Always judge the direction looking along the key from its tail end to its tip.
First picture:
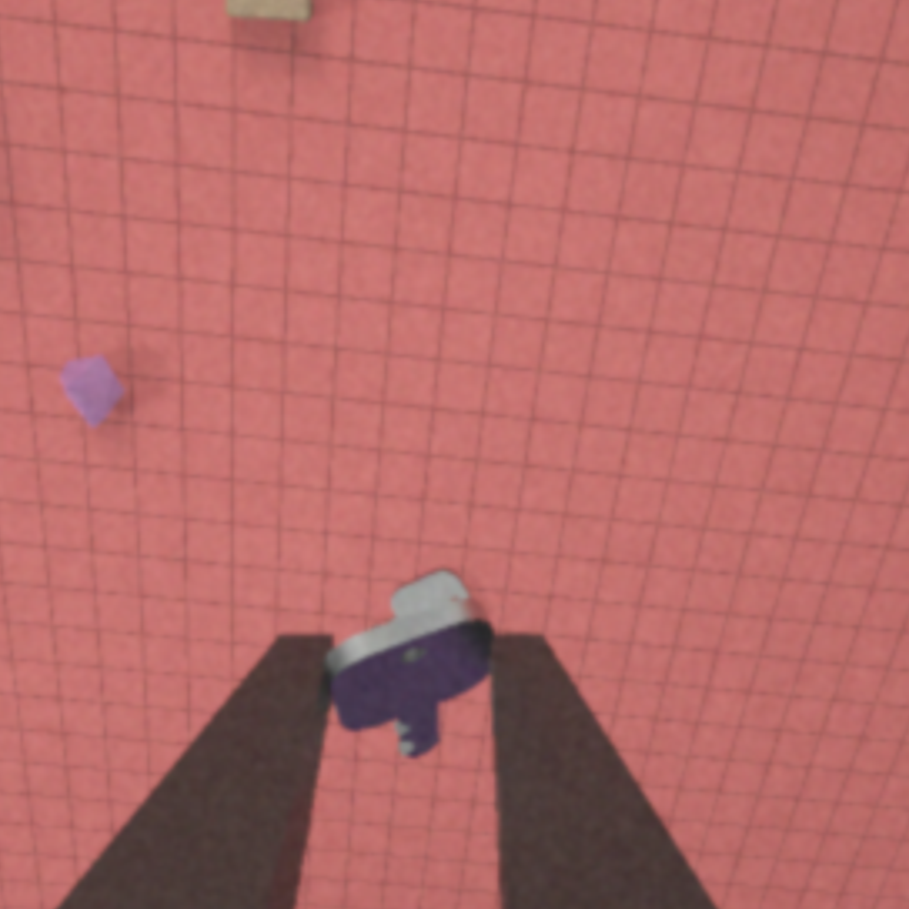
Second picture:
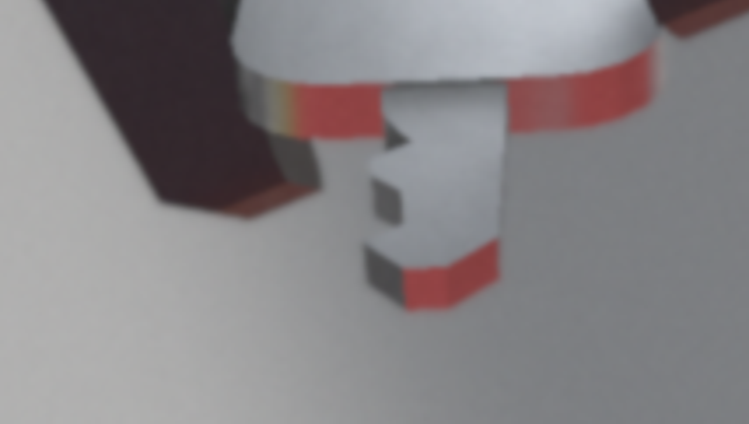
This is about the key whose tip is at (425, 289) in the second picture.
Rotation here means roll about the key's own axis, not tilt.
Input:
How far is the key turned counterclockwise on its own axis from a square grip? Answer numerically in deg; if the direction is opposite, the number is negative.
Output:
22
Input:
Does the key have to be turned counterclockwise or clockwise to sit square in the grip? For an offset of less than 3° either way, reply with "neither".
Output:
Clockwise
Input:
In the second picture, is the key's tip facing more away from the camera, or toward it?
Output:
Toward
